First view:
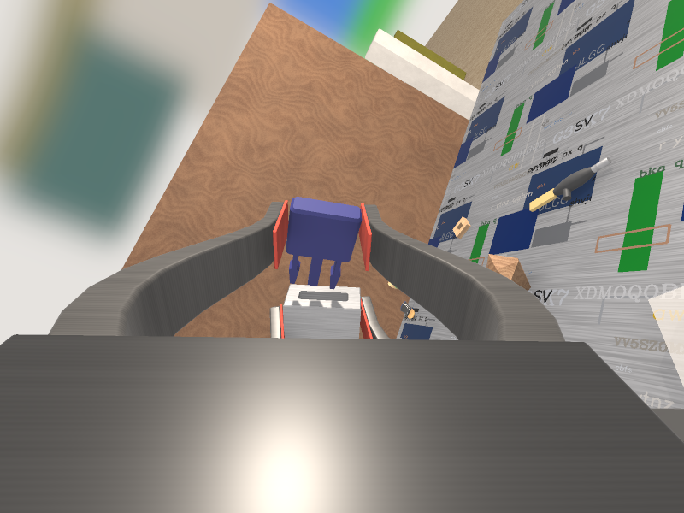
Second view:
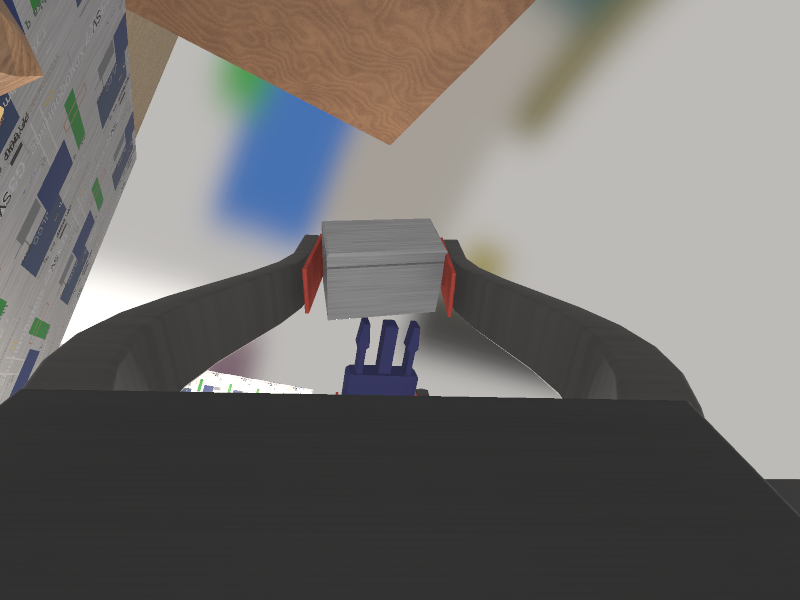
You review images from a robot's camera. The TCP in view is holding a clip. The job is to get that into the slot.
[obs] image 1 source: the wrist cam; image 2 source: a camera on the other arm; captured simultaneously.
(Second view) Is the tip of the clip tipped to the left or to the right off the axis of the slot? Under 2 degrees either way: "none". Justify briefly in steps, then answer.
Tip at (391,322)
20 mm back along its center line: (381,374)
If it were straight, that would be at (386,361)
The difference has a component of 3.6 px to the left
At about 2.79 px/mm, that's 3.6 / 2.79 = 1.3 mm
Its back end leans asin(1.3 / 20) = 4° that way, so its tip points to the right
Answer: right
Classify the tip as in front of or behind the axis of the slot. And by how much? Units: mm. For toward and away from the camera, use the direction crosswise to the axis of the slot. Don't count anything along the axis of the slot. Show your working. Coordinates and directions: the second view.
The second view: tip at (391,322), slot at (377,297)
The first view: tip at (312,281), slot at (323,295)
Let g be the gap along the axis, d the offset away from the second view's camera, and s the offset to the right in the second view
s ≈ 5.1 mm
In the second view it looks 7.9 mm out along the axis: 0.75 g - 0.66 d + 0.02 s = 7.9
In the first view it looks 6.3 mm out along the axis: 0.84 g + 0.54 d - 0.1 s = 6.3
Solving: g = 9.1 mm, d = -1.5 mm
Answer: 1.5 mm in front
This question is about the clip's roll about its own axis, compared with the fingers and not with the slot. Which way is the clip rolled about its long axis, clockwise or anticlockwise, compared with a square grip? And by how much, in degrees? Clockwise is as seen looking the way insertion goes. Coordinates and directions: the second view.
2 degrees clockwise
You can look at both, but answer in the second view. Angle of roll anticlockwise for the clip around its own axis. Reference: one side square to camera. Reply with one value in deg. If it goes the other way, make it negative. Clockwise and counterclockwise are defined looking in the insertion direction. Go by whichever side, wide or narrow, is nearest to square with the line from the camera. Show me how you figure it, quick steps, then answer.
Across its tip, its midline runs from (362,320) to (418,324)
Square to the camera, that would run from (362,317) to (419,327)
So it's rolled about 16° clockwise
Answer: -16
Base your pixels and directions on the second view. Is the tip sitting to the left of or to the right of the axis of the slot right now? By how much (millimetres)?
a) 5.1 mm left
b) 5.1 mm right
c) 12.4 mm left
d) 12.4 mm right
b
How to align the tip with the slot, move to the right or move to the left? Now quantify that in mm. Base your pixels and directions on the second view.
5.1 mm left
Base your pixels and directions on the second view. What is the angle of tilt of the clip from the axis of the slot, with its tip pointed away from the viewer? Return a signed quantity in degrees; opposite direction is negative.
21
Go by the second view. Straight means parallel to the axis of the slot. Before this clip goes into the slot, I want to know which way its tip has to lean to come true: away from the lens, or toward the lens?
Toward the lens
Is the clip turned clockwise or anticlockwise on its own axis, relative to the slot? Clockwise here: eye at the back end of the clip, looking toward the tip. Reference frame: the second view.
anticlockwise
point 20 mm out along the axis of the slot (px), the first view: (324,256)
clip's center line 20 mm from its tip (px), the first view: (319,249)
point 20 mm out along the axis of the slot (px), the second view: (374,340)
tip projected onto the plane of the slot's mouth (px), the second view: (393,302)
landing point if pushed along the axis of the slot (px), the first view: (312,298)
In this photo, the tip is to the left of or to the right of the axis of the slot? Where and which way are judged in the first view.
left
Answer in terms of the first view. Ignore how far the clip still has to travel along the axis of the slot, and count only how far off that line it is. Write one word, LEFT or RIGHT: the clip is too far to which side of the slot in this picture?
LEFT
